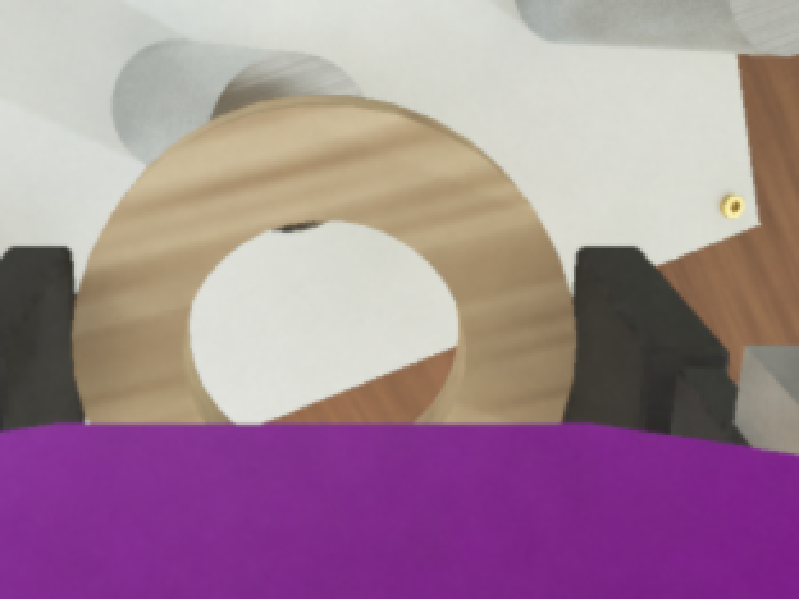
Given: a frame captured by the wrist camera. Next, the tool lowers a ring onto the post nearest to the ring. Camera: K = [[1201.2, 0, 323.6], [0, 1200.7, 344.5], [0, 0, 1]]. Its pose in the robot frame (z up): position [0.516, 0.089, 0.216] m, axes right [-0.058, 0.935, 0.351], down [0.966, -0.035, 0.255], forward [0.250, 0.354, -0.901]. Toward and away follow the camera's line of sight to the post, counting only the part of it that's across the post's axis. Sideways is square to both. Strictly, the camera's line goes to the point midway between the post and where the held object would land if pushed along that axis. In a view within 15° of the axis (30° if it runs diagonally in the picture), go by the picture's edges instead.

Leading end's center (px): (324, 333)
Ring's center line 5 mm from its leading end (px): (324, 351)
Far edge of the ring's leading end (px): (518, 447)
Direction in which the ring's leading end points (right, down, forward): [0.00, -0.36, 0.93]
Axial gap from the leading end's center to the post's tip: 10.5 mm
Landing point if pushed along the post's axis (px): (290, 310)
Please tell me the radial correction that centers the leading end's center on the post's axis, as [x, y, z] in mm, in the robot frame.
[-18.1, -0.7, 0.0]
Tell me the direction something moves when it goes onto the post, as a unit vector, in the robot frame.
[0.00, 0.00, -1.00]
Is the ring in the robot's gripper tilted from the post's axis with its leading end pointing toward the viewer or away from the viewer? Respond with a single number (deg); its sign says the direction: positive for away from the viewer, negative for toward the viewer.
+16
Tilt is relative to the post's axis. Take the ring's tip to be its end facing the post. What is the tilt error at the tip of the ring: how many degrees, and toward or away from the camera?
16° away from the camera
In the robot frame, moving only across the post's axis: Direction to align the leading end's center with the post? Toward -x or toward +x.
-x
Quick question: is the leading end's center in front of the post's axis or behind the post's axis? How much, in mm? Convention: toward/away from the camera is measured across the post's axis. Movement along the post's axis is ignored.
8.4 mm behind
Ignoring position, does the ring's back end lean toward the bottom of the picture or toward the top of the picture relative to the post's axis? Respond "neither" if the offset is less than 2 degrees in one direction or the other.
Down
